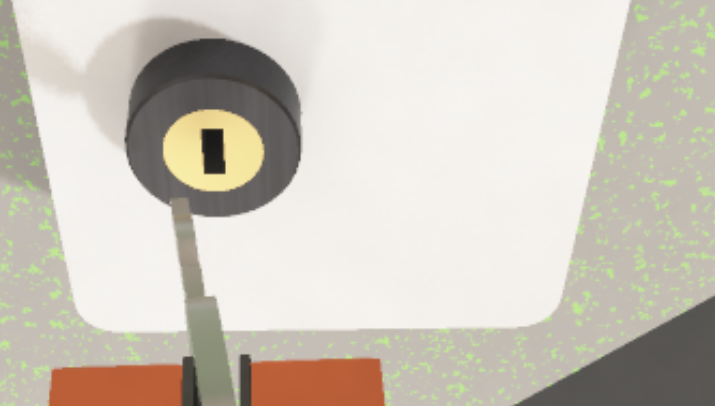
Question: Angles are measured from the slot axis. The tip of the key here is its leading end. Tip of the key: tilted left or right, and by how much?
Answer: Left by 9.2°
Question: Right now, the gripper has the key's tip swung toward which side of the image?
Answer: Left
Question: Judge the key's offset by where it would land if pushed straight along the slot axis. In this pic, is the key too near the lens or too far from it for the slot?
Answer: Too far
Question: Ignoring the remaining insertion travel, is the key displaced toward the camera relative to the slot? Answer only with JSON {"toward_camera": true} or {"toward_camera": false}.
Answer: {"toward_camera": false}
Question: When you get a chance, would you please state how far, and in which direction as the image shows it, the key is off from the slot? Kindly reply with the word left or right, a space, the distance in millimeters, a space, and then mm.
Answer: left 4 mm
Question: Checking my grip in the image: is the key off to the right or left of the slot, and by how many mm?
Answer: Left, 4 mm
